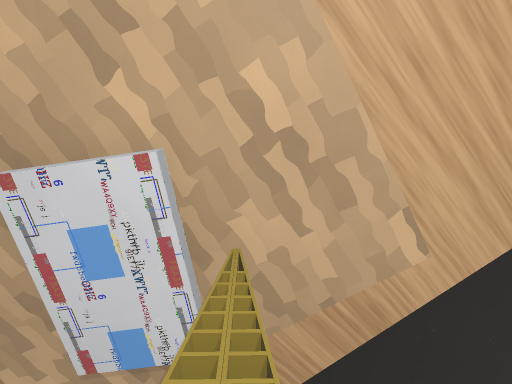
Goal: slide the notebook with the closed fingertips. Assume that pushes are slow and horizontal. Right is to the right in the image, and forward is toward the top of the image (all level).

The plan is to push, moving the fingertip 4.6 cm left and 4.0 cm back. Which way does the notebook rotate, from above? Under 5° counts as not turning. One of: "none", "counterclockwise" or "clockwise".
clockwise

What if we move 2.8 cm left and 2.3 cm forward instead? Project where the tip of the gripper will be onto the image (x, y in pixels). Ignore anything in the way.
[191, 226]
